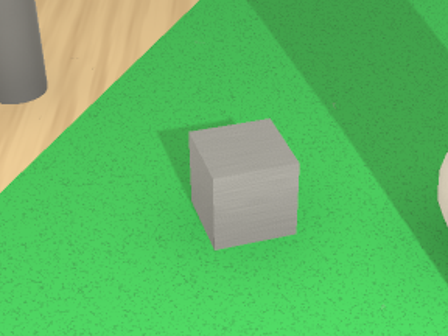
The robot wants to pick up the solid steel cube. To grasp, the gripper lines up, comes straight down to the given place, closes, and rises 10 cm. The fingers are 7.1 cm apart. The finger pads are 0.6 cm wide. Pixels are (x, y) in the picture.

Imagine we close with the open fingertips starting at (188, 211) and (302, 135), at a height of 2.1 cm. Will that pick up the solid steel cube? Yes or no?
Yes
